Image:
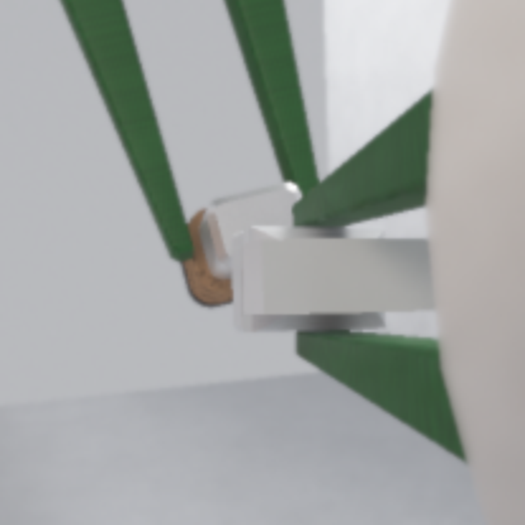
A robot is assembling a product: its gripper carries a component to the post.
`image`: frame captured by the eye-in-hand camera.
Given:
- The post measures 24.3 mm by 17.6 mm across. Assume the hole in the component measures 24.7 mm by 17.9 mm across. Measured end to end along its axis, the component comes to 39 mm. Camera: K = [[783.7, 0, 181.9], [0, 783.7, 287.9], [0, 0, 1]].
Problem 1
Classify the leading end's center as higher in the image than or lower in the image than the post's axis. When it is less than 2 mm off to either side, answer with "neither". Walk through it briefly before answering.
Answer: Leading end at (293,280), post at (261,222)
Gap along the axis ≈ 3.1 mm
Pushed straight on, it lands at (290,283)
Its miss has a component of 60.1 px toward the bottom of the picture
Scale that way ≈ 4.09 px/mm
Offset = 60.1 / 4.09 = 14.7 mm
So: Lower

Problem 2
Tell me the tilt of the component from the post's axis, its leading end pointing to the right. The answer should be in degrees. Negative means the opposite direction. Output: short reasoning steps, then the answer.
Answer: Leading end at (293,280)
30 mm back along its center line: (341,277)
If it were straight, that would be at (327,254)
The difference has a component of 14.2 px to the right
At about 4.99 px/mm, that's 14.2 / 4.99 = 2.8 mm
Its back end leans asin(2.8 / 30) = 5° that way, so its leading end points to the left
So: -5

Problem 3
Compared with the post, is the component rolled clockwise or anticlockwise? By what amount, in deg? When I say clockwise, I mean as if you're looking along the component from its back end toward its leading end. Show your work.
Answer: Across its leading end, its midline runs from (292,232) to (294,329)
Matched to the post, that would run from (282,233) to (304,328)
So it's rolled about 13° clockwise
So: Clockwise, 13°

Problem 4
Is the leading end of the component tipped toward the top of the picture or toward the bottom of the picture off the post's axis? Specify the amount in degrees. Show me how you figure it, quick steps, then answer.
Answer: Leading end at (293,280)
30 mm back along its center line: (341,277)
If it were straight, that would be at (327,254)
The difference has a component of 22.2 px toward the bottom of the picture
At about 4.99 px/mm, that's 22.2 / 4.99 = 4.4 mm
Its back end leans asin(4.4 / 30) = 8° that way, so its leading end points toward the top of the picture
So: Up, 8°
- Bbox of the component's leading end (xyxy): [231, 232, 354, 331]
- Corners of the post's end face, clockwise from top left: (213,205), (293,186), (308,239), (228,259)
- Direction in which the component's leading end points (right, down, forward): [-0.18, 0.02, 0.98]
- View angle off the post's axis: 18°
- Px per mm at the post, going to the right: 4.1
